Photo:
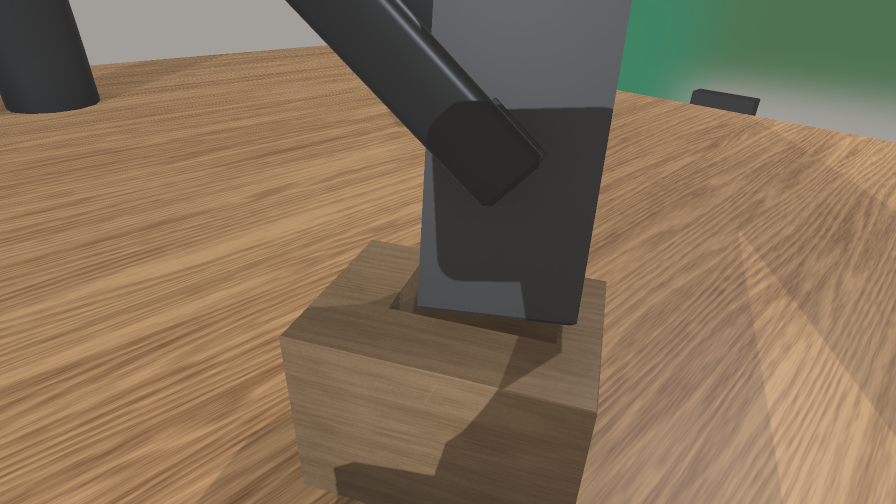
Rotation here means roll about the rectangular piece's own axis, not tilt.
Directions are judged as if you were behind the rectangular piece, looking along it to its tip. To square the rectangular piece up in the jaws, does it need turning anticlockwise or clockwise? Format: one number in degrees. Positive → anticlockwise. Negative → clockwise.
-10
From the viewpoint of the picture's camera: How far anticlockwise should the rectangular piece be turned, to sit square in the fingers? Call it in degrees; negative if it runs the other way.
-10
